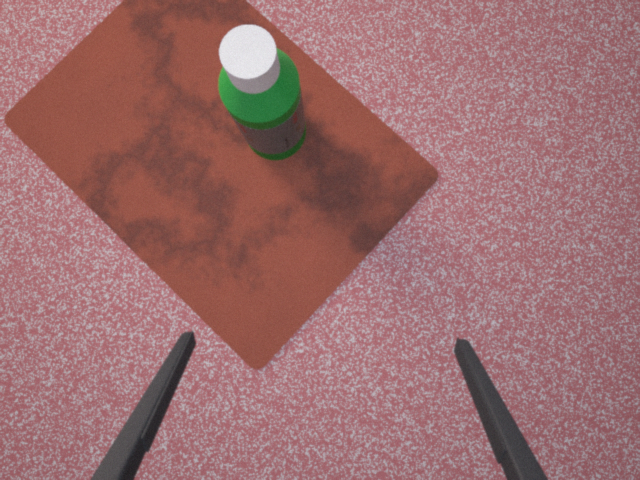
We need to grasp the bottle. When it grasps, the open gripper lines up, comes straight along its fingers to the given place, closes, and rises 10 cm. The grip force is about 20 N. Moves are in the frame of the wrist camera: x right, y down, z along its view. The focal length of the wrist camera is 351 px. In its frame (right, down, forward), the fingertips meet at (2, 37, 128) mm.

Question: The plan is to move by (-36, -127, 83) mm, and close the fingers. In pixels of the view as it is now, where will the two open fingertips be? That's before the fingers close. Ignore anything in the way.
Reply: (184, 89) and (341, 92)

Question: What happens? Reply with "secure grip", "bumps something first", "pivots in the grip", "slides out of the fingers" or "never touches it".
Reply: secure grip

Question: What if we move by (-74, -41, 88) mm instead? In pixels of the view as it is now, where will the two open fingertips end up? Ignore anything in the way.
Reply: (126, 230) and (279, 234)

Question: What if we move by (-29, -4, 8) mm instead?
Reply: (127, 321) and (372, 327)

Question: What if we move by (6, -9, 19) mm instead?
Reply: (224, 304) and (451, 310)

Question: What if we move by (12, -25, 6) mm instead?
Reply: (230, 268) and (479, 274)

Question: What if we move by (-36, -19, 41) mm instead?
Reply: (150, 274) and (347, 279)

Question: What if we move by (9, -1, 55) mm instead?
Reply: (248, 305) and (430, 310)

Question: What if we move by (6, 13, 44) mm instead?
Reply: (238, 338) and (432, 343)

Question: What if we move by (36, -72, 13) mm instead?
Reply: (294, 150) and (531, 154)
